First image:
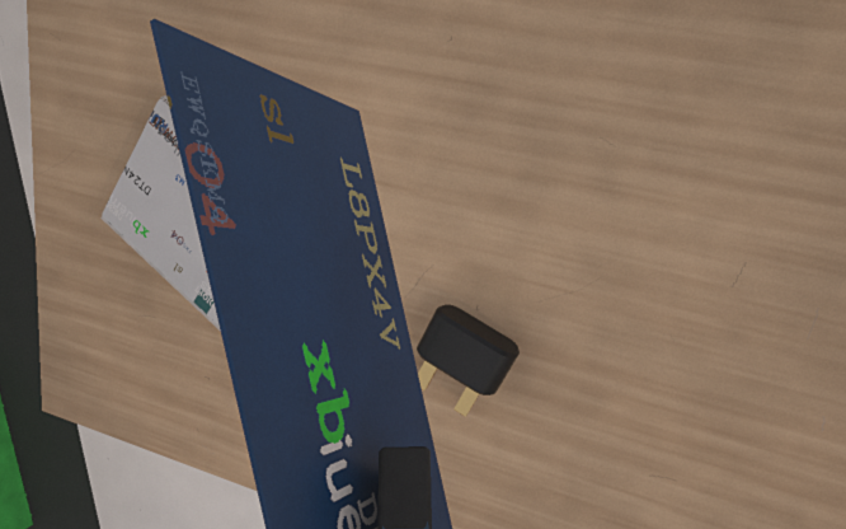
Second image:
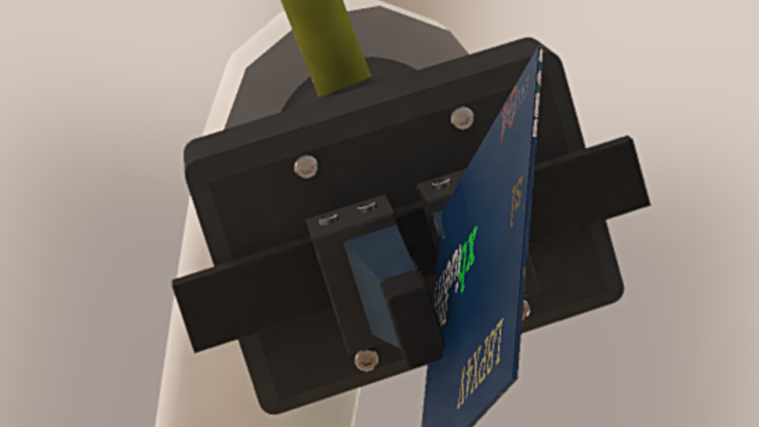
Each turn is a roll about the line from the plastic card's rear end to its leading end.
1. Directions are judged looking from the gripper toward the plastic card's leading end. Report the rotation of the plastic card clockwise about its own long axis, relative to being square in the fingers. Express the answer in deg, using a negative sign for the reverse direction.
-23.6
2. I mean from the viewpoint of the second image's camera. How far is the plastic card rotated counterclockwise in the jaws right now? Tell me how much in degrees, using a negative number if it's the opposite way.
-23.6
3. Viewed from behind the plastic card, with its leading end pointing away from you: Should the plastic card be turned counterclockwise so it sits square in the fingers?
No
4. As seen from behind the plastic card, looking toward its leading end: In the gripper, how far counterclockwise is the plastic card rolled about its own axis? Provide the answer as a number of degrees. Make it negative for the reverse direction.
23.6
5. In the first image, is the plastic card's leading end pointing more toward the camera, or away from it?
Away
